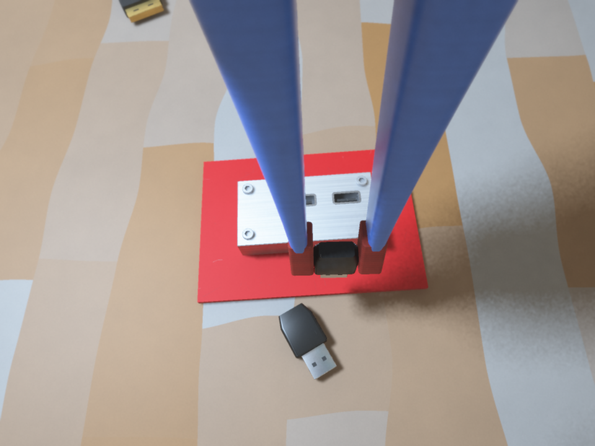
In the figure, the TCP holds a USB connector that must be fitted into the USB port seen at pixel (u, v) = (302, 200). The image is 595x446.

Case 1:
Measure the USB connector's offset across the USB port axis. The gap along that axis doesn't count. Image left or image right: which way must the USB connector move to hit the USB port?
Image left
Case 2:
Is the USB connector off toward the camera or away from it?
toward
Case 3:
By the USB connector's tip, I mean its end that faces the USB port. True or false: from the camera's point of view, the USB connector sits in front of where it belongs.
True
